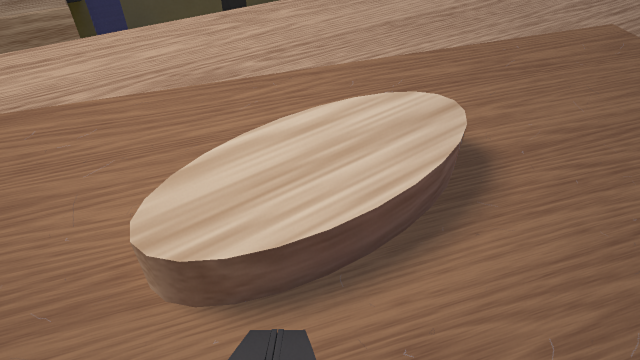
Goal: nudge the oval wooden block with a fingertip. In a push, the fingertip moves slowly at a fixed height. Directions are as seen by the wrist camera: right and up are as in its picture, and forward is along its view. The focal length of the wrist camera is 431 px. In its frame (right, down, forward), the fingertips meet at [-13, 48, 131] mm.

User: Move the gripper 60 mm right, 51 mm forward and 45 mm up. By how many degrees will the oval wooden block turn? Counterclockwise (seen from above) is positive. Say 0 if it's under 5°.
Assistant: 0

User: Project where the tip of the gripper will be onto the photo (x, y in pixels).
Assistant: [431, 185]

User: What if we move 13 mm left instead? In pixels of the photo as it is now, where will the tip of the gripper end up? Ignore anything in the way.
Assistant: [233, 336]

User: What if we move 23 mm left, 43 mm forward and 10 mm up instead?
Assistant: [230, 272]

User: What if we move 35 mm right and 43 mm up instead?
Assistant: [391, 196]
